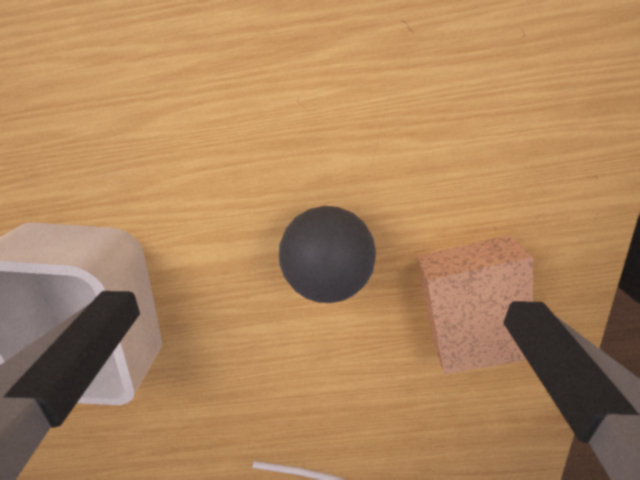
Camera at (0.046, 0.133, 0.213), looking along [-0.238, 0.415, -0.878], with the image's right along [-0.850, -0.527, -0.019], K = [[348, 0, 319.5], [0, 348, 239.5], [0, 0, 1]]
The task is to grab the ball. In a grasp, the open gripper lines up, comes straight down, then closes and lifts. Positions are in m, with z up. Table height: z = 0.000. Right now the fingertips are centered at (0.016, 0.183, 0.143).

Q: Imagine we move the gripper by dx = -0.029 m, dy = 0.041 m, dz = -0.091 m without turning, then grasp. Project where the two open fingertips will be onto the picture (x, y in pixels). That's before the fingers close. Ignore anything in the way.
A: (244, 269) and (414, 274)

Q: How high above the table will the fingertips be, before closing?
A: 0.052 m

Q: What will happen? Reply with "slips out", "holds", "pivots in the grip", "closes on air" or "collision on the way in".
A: slips out

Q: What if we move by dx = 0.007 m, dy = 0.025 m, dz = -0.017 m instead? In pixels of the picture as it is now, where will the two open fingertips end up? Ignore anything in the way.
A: (119, 313) and (409, 320)

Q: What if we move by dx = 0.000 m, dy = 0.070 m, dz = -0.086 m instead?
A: (172, 289) and (341, 293)

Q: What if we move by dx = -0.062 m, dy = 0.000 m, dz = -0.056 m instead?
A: (336, 283) and (551, 288)

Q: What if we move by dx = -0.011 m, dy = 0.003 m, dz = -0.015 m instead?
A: (193, 293) and (501, 301)

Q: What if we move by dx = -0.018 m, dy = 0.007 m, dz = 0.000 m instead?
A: (194, 346) and (534, 355)

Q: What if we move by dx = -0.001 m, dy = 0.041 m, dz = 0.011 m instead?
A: (77, 427) and (415, 437)

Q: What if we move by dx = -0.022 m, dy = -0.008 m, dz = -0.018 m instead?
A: (242, 278) and (550, 286)

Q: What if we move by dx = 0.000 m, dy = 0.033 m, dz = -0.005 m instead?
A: (113, 363) and (416, 371)
